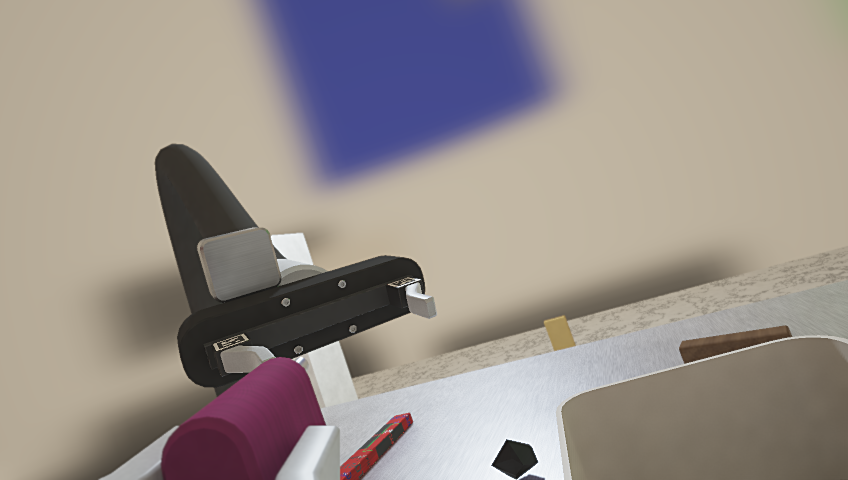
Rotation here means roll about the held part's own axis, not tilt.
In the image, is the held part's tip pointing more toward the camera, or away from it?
away
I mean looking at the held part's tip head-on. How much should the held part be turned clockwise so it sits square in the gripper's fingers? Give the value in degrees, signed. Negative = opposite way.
-19
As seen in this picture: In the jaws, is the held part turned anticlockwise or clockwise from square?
anticlockwise
